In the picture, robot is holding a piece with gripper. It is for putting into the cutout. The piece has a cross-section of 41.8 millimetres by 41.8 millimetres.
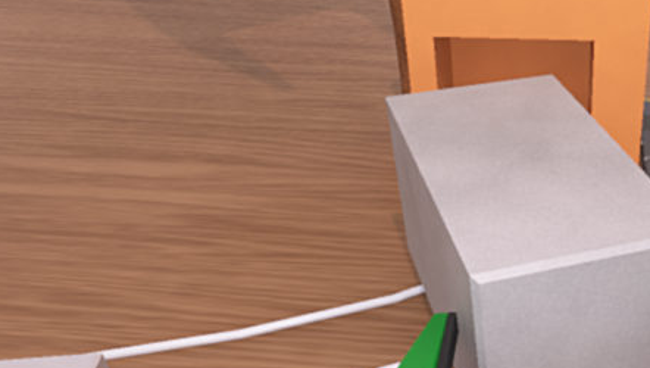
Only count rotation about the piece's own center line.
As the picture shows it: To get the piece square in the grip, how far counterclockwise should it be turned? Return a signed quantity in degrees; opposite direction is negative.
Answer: 0
